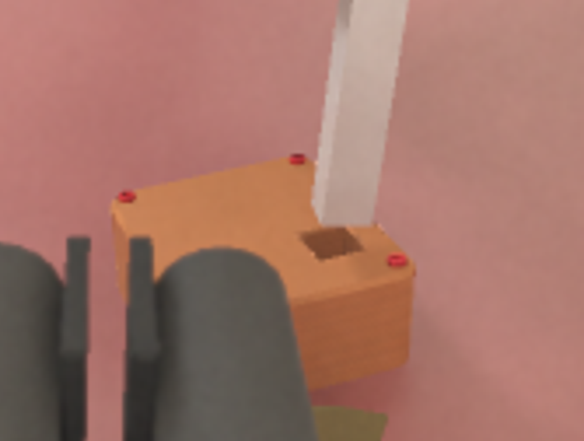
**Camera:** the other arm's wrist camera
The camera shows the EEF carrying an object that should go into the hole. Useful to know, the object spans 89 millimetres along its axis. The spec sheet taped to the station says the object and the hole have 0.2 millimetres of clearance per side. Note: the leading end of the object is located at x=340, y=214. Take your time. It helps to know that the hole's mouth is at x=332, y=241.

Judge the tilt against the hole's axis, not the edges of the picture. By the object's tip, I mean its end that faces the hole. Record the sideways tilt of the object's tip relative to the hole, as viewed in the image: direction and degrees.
Left, 6.0°
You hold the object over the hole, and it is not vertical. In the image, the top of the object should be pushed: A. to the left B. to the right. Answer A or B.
A
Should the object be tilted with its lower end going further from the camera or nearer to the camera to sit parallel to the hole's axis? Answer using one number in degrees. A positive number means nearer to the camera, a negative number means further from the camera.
-5.3
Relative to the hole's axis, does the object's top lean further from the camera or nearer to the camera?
Further
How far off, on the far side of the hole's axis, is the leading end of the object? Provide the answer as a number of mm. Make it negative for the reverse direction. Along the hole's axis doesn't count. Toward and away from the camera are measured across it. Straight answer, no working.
-1.1
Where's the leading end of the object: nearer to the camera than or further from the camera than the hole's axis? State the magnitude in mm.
Nearer, 1.1 mm
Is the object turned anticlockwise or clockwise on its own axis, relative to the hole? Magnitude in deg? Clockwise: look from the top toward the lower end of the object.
Unclear from this view: somewhere between 29.0° clockwise and 2.0° anticlockwise. I'd look again from closer, or from another side.
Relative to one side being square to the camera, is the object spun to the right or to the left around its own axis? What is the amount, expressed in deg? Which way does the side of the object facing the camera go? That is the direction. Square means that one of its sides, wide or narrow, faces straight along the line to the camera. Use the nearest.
Can't tell exactly from this view: somewhere between 3.0° left and 29.0° right. A closer look or another angle would help.
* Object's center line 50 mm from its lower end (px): x=368, y=26
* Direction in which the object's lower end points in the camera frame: [-0.03, 0.88, 0.48]
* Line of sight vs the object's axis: 64.7°
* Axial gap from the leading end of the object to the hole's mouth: 8.8 mm
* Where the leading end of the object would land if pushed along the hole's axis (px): x=340, y=243
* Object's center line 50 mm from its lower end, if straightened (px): x=346, y=31
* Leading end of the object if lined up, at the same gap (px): x=332, y=212
